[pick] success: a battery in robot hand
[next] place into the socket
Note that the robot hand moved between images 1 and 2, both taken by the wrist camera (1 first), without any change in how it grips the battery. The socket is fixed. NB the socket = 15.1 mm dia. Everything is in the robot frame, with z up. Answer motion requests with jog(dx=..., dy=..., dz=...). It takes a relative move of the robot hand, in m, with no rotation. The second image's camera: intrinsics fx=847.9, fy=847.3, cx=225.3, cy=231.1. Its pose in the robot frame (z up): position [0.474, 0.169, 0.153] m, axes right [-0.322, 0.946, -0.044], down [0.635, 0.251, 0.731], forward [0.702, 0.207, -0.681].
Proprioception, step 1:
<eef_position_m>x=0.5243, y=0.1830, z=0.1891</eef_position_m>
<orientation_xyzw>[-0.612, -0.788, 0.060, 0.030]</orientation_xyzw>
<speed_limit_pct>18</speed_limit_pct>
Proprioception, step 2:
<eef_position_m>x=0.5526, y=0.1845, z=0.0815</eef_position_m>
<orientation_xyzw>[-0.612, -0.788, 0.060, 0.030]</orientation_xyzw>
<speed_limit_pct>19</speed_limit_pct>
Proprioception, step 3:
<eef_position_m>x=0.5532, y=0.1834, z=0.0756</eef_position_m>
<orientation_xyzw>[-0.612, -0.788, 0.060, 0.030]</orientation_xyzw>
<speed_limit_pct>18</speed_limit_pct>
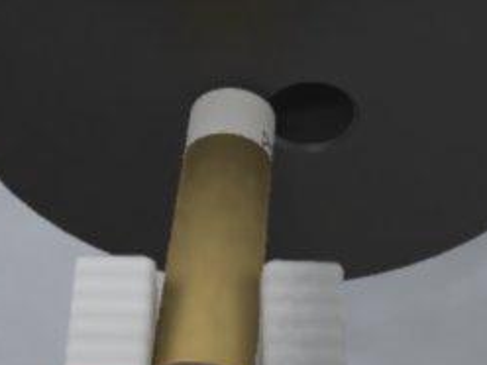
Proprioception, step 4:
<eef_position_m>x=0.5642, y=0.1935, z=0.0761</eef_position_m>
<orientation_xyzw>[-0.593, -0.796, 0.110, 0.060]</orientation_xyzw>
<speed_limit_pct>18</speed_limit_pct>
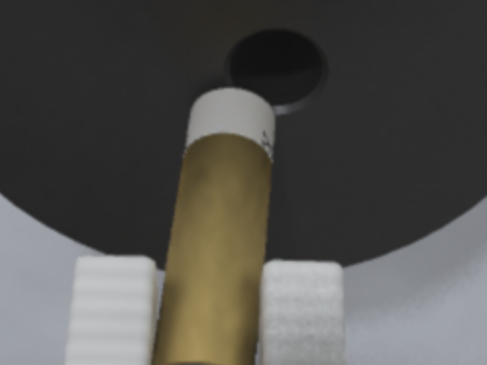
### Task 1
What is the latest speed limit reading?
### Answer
18%
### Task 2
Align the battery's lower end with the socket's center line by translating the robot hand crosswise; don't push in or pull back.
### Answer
jog(dx=-0.0105, dy=0.0037, dz=0.0000)
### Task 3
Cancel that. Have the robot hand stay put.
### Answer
jog(dx=0.0000, dy=0.0000, dz=0.0000)
